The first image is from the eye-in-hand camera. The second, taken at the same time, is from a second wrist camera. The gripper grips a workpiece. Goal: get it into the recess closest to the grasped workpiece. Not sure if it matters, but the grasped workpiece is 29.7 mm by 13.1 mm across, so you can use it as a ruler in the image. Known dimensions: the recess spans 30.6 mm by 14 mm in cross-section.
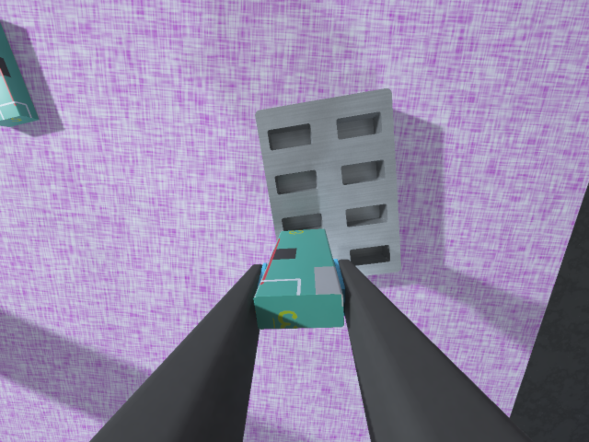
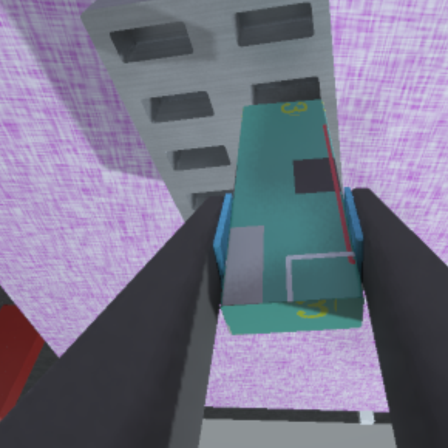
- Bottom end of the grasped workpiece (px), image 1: [303, 239]
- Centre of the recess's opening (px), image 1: [302, 224]
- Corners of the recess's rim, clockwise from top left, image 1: [281, 218], [321, 212], [323, 230], [284, 235]
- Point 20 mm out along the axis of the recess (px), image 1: [302, 231]
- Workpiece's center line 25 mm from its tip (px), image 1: [302, 254]
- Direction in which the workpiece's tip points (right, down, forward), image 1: [0.06, -0.25, 0.97]
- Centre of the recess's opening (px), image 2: [285, 94]
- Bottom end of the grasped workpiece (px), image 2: [283, 116]
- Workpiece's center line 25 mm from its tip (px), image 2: [286, 161]
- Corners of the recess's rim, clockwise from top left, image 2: [247, 85], [318, 75], [321, 102], [253, 111]
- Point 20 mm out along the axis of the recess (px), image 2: [285, 122]
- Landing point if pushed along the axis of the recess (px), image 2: [283, 84]
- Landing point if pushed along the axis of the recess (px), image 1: [303, 230]
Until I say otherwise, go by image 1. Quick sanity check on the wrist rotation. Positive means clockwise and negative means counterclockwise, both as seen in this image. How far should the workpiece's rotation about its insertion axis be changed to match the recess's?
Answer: -4°
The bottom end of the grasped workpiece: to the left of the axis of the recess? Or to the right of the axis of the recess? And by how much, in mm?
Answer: 0.5 mm right
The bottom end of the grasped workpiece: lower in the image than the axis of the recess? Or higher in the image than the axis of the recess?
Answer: Lower
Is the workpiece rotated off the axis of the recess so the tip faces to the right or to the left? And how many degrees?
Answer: 1° right
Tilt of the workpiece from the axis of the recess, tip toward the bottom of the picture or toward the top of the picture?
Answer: Up
